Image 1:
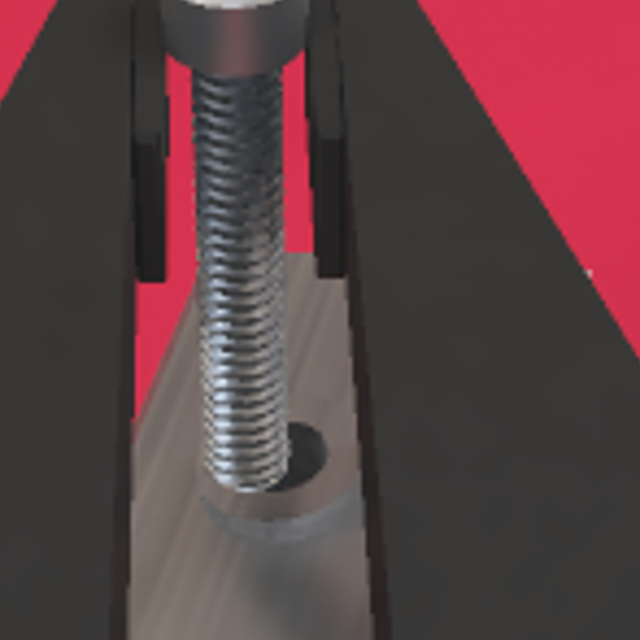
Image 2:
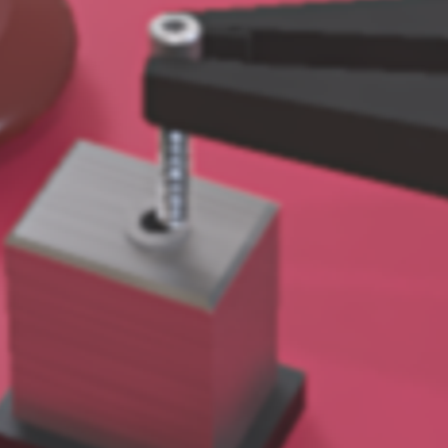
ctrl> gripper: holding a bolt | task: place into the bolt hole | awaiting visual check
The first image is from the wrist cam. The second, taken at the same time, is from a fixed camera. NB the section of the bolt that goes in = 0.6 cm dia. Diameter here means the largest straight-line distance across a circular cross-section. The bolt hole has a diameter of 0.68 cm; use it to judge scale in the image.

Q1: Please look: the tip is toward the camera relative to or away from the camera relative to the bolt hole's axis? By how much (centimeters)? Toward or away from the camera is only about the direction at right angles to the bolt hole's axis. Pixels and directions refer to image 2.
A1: Toward, 0.3 cm

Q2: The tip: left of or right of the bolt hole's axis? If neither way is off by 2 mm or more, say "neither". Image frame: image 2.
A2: Right

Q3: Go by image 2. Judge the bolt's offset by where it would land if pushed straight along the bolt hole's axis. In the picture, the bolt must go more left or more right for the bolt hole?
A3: More left

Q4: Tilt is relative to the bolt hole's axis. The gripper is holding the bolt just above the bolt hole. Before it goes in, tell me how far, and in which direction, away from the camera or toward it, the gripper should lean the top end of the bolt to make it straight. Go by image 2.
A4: 9 degrees, toward the camera

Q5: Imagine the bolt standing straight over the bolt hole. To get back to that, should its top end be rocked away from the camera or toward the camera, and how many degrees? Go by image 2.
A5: Toward the camera, 9 degrees.
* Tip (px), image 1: [246, 464]
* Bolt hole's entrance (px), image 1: [280, 456]
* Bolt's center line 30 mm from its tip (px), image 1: [237, 108]
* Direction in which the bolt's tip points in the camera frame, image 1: [0.03, 0.88, 0.48]
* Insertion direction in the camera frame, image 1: [0.18, 0.86, 0.48]
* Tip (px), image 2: [174, 218]
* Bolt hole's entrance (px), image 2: [156, 221]
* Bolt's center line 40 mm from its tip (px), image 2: [174, 32]
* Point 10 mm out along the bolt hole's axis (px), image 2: [156, 181]
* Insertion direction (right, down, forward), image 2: [0.03, 0.83, 0.56]
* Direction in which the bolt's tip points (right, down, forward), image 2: [0.02, 0.91, 0.42]
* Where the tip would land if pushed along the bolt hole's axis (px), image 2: [174, 231]
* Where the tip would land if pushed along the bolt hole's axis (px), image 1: [253, 497]
